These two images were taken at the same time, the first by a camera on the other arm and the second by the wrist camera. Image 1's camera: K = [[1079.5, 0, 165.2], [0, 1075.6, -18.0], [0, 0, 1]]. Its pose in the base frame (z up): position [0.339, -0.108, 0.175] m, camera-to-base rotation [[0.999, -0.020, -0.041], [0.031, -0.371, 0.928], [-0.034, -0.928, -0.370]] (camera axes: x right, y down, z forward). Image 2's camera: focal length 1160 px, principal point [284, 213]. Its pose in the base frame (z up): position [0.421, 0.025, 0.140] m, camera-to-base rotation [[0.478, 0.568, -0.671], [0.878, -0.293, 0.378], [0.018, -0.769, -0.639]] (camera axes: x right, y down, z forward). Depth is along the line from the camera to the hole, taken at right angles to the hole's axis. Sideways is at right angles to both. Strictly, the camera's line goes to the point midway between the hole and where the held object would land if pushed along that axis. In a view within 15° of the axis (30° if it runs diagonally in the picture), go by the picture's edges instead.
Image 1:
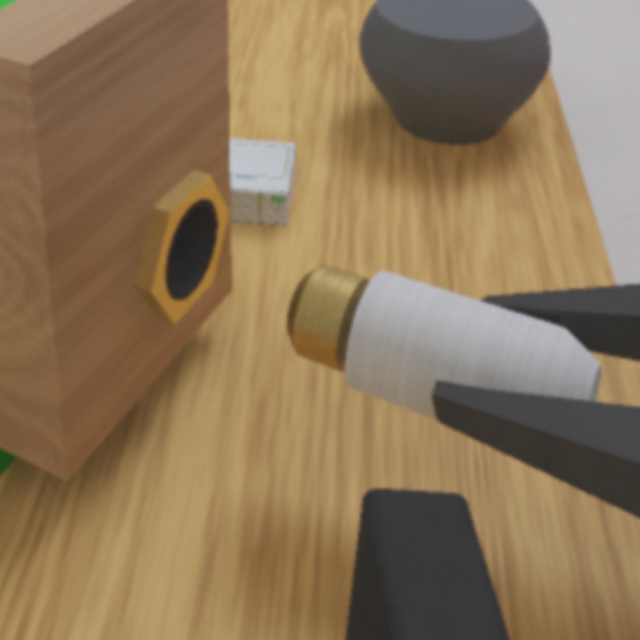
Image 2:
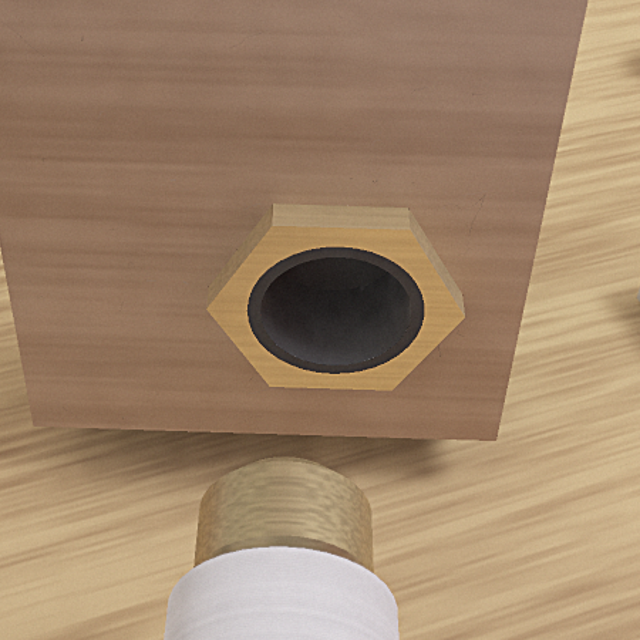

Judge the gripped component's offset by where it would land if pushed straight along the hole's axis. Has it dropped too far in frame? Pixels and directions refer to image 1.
Yes

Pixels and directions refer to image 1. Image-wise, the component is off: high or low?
Low

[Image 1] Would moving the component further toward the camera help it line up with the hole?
No

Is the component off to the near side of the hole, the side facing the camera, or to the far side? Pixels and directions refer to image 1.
near

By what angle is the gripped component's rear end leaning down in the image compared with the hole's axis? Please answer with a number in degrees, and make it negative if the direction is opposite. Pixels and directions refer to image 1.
0.0
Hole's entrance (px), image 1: [192, 249]
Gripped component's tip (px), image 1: [300, 305]
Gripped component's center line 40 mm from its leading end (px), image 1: [509, 378]
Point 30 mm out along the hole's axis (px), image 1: [324, 293]
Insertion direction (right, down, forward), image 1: [-0.85, -0.17, 0.50]
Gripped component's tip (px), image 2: [286, 494]
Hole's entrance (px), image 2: [335, 313]
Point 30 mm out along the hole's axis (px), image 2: [338, 516]
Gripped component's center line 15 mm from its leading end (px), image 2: [282, 623]
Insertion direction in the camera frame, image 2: [0.03, -0.64, 0.77]
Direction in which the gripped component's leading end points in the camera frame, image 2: [0.03, -0.64, 0.77]
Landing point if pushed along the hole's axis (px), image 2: [291, 311]
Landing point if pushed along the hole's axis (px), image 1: [179, 263]

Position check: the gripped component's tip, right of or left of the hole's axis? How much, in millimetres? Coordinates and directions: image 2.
Left, 5 mm
